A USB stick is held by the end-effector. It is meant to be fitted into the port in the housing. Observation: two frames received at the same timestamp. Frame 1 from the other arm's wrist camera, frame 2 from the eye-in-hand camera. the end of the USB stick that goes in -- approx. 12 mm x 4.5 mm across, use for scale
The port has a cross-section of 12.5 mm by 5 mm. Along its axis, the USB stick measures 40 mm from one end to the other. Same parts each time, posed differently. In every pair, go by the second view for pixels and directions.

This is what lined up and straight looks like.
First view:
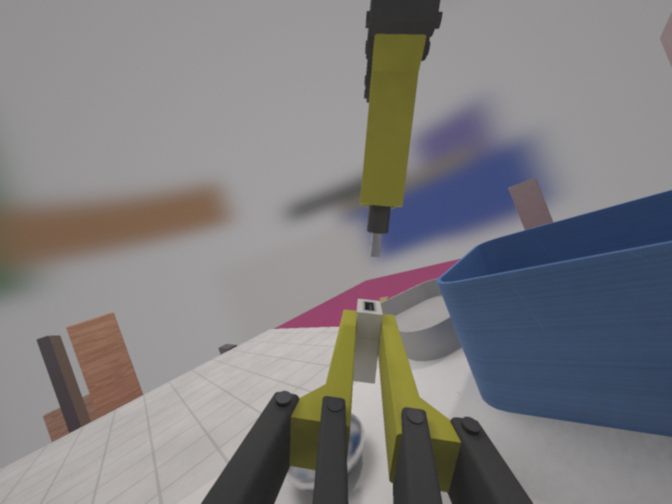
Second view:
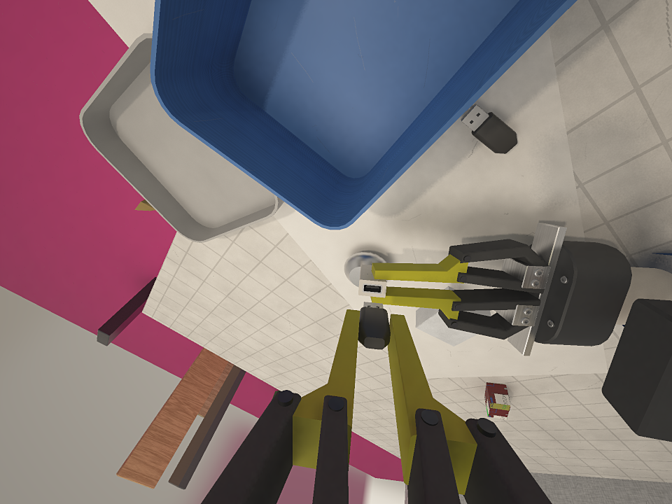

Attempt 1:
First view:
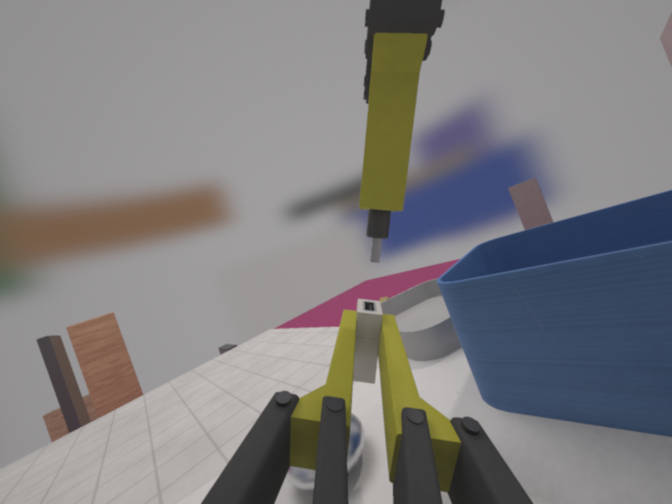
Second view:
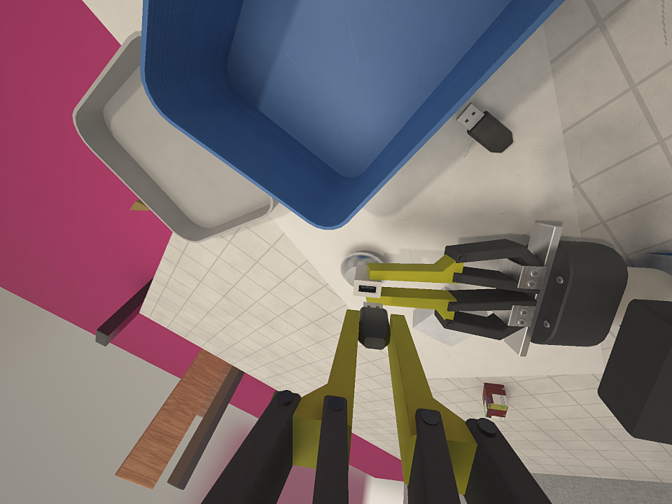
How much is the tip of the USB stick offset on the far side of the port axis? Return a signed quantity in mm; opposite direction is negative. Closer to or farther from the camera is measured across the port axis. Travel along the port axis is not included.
+0.5
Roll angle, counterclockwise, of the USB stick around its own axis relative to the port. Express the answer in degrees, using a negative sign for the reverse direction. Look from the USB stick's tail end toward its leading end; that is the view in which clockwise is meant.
0

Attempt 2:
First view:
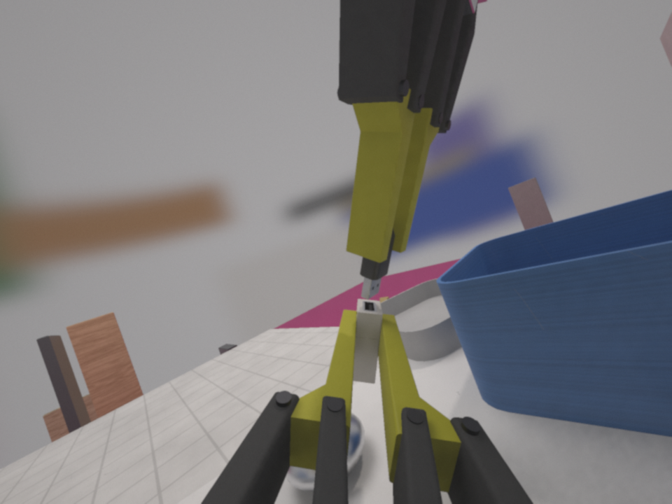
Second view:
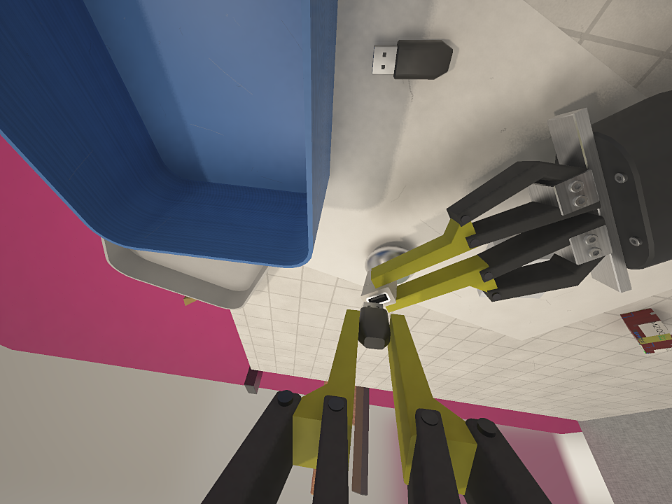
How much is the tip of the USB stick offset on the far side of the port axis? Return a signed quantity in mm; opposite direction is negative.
+1.7
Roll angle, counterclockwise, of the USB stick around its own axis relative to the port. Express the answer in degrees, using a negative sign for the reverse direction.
-30
